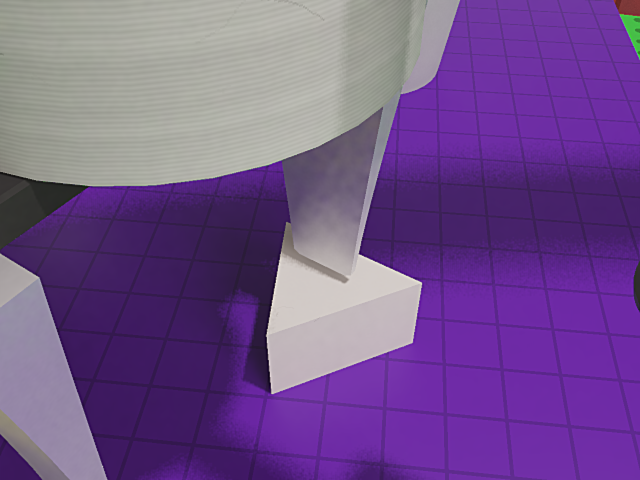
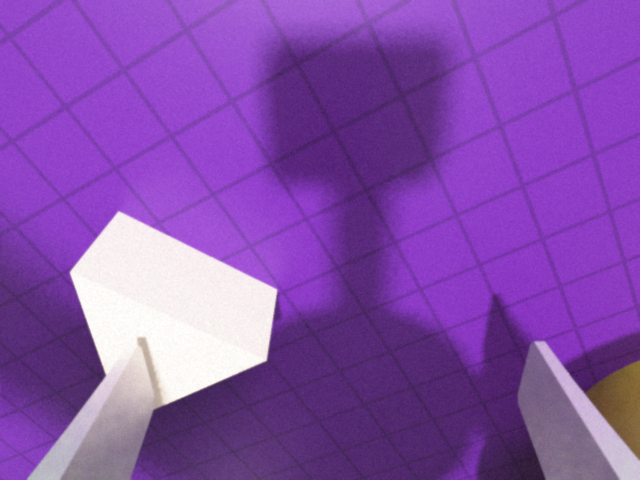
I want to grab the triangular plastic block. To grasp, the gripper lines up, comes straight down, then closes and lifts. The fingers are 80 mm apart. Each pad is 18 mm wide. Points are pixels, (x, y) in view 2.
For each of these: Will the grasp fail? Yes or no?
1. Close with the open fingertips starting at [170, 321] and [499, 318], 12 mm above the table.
Yes
